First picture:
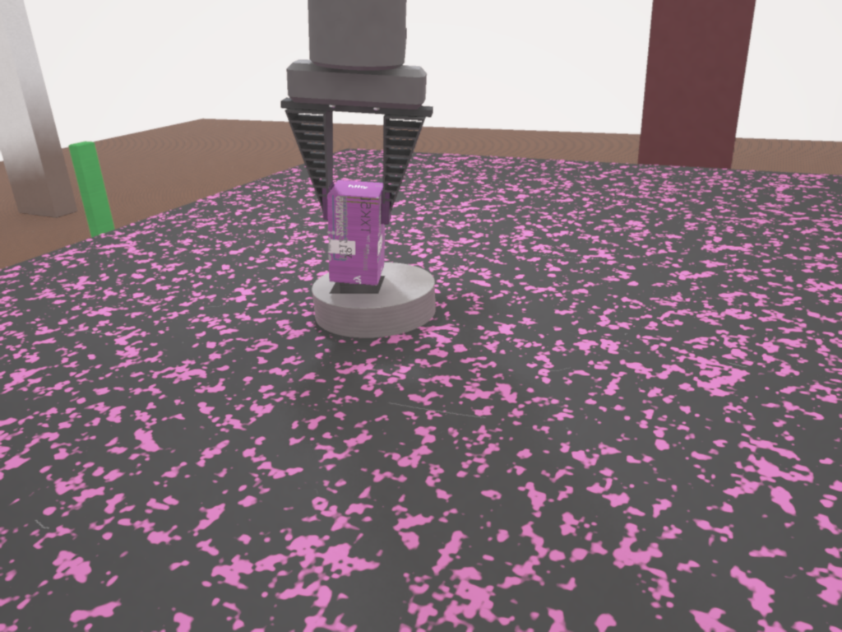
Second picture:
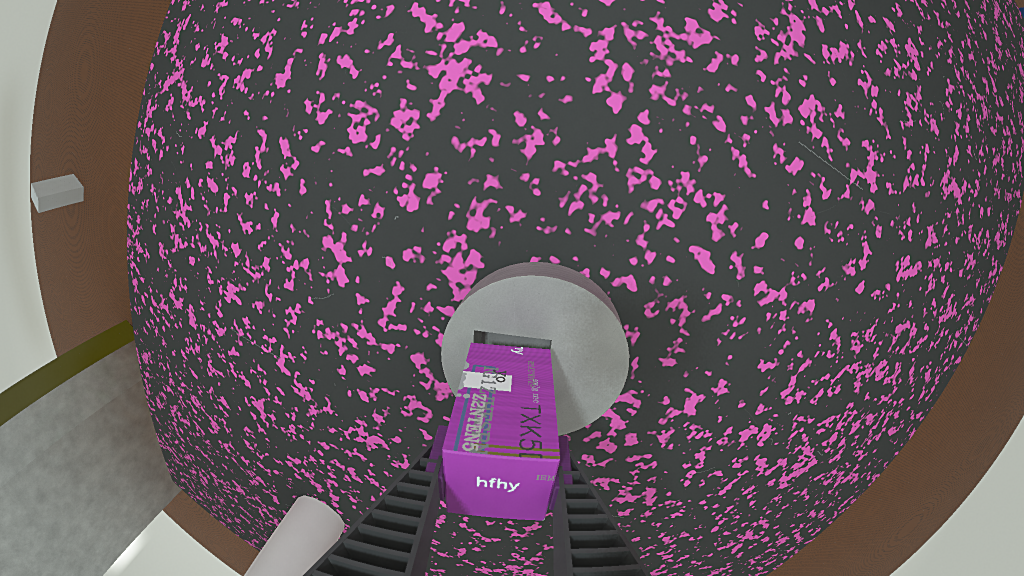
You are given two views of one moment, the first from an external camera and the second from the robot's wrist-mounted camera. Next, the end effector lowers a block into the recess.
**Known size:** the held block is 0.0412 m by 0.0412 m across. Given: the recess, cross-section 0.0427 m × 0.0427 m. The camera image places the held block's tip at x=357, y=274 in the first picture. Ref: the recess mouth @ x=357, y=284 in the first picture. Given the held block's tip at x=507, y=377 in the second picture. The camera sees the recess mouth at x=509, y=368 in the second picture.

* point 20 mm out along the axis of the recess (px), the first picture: x=356, y=262

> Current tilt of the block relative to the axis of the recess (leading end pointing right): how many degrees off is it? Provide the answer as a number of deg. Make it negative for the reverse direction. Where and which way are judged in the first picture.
-4

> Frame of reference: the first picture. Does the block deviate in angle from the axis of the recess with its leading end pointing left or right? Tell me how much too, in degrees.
left, 4 deg

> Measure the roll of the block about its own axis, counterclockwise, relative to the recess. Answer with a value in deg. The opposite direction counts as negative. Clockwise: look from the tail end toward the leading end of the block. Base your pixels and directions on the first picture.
0
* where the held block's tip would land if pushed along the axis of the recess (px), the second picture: x=510, y=368
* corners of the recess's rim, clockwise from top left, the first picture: x=338, y=275, x=385, y=275, x=378, y=293, x=328, y=293
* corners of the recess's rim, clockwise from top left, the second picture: x=473, y=330, x=551, y=340, x=542, y=402, x=471, y=393
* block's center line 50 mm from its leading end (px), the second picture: x=502, y=443
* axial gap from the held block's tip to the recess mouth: 9.5 mm

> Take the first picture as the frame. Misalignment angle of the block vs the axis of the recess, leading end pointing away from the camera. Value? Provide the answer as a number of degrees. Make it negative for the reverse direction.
3
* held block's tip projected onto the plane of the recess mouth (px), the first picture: x=358, y=284
